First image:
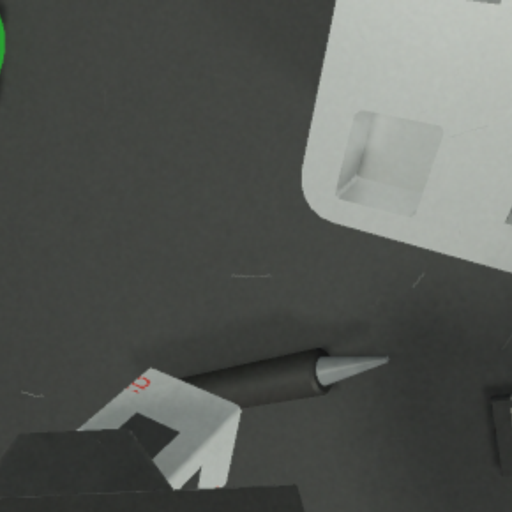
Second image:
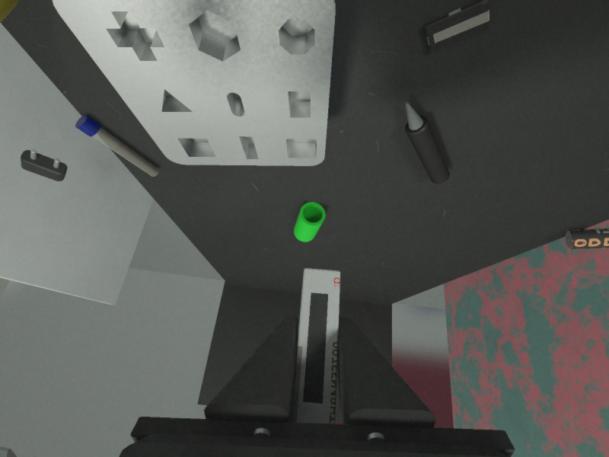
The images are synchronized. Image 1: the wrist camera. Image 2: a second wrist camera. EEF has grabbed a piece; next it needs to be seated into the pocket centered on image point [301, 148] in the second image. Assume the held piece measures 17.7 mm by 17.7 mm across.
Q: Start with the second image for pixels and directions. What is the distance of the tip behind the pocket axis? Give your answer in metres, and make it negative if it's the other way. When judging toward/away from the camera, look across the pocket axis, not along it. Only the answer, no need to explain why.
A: -0.003

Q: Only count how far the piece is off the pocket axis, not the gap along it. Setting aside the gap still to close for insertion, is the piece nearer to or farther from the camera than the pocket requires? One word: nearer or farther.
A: nearer

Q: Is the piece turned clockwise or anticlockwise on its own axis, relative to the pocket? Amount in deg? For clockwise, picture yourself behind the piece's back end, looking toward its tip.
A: Anticlockwise, 0.2°

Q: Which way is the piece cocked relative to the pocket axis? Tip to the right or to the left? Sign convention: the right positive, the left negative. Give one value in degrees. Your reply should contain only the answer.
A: +3.3

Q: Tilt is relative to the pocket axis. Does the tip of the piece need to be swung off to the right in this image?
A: No.

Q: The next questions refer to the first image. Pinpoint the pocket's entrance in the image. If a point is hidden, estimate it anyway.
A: (385, 165)

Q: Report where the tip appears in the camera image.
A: (189, 425)

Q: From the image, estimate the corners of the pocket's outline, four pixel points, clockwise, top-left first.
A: (355, 108), (446, 126), (414, 218), (333, 197)

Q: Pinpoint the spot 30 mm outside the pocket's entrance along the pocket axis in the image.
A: (322, 225)

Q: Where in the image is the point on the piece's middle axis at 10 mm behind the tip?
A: (157, 457)

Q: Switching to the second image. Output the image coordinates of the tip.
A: (321, 273)

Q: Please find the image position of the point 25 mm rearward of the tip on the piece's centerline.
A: (318, 325)

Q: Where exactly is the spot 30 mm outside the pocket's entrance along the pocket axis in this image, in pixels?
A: (300, 190)

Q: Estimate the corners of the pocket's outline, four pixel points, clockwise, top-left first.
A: (285, 138), (316, 139), (316, 158), (288, 157)

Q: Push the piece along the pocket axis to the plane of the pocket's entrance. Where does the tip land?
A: (321, 146)

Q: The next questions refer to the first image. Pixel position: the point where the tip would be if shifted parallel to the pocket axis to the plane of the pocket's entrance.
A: (380, 225)
